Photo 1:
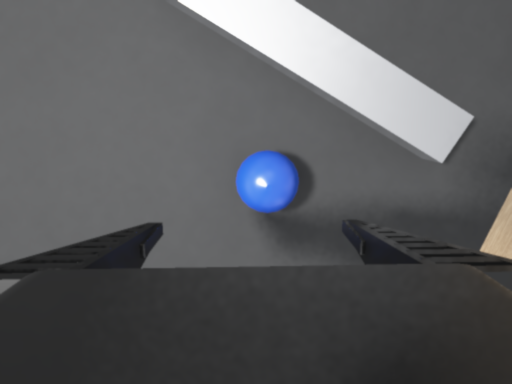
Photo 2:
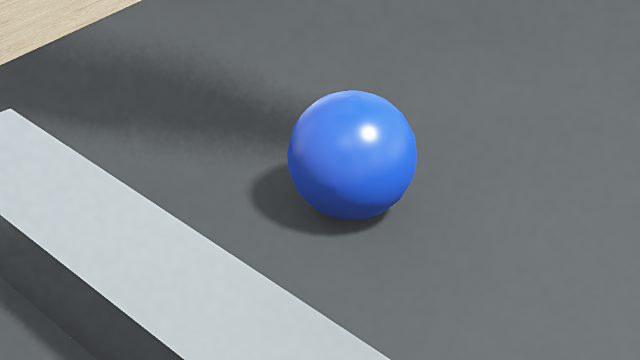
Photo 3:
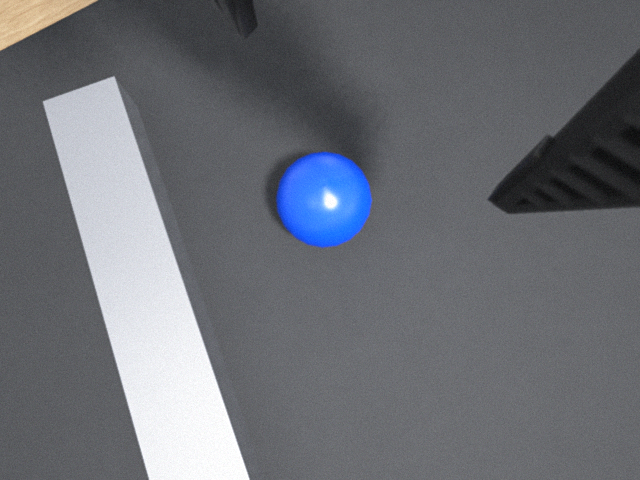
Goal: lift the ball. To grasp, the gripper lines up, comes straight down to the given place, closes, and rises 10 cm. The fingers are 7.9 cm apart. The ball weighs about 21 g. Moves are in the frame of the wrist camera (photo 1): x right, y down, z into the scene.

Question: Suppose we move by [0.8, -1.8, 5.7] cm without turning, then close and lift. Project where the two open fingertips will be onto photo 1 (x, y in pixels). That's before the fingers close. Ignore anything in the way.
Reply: [201, 189] and [331, 187]

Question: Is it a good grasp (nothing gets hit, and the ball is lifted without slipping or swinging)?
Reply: No

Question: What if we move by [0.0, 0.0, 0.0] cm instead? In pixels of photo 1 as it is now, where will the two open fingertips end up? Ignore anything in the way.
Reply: [163, 228] and [341, 225]

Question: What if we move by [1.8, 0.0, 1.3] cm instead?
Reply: [207, 225] and [371, 223]
